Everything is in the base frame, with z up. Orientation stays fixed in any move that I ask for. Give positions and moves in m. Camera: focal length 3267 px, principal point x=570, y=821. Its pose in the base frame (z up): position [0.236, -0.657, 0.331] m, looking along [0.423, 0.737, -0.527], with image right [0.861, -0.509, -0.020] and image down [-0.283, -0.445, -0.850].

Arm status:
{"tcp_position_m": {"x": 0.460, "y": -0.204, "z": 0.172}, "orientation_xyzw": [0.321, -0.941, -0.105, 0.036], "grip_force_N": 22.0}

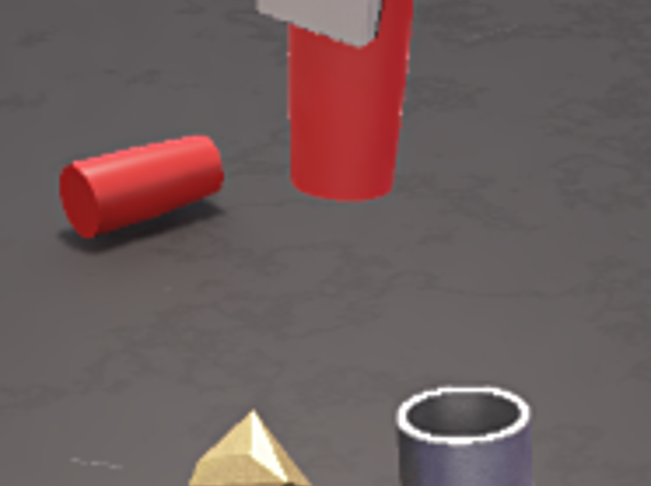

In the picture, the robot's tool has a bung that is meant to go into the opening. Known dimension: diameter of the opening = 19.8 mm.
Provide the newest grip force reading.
22.0 N

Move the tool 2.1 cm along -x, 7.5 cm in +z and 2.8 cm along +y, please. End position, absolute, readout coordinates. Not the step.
{"x": 0.439, "y": -0.176, "z": 0.247}
